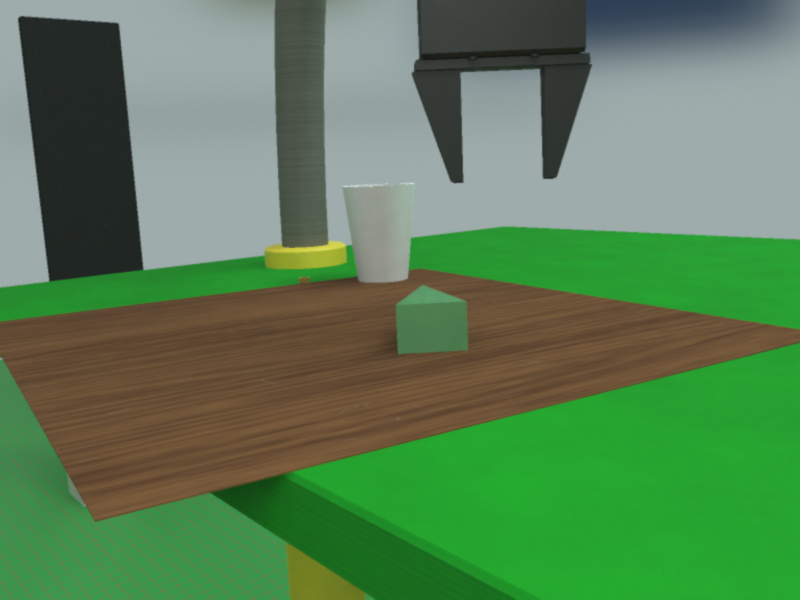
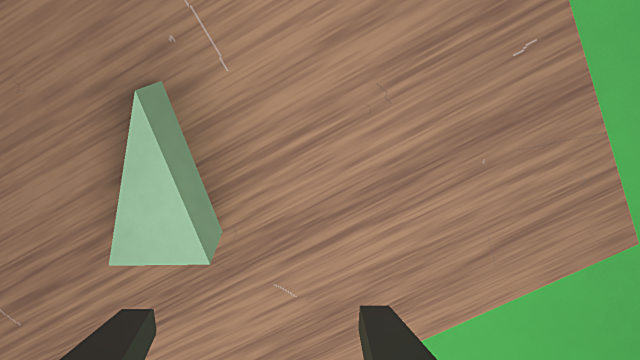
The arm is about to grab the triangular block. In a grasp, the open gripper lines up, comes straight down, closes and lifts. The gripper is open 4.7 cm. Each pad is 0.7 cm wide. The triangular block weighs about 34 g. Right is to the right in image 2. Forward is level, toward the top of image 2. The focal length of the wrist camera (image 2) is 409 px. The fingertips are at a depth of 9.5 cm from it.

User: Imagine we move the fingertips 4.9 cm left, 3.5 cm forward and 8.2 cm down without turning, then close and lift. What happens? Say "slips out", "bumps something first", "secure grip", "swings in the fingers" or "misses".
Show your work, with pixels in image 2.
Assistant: Open fingertips: [84, 105] and [209, 106]
Their height above the table: 1.1 cm
Way in: clear.
The fingers overlap it by 1.7 cm from their tips.
Width at the pads: 0.6 cm
Once gripped, the pads press on it about 15° from head-on.
Weight: about 34 g
Center of mass: [163, 198], 3.7 cm horizontally from the middle of where it's gripped
The pads can hold that.
Answer: secure grip

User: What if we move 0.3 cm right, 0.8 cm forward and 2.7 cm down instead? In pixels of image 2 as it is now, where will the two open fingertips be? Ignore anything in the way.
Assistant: [195, 232] and [359, 231]

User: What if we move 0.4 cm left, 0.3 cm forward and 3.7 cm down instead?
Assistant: [181, 233] and [331, 232]

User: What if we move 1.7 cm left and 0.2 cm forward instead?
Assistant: [74, 312] and [283, 309]

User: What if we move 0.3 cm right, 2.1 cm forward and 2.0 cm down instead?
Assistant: [183, 200] and [364, 200]

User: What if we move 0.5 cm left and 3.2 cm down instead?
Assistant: [175, 248] and [330, 247]

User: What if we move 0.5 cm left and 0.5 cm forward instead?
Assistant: [130, 302] and [339, 299]

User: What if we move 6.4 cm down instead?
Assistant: [212, 206] and [336, 205]
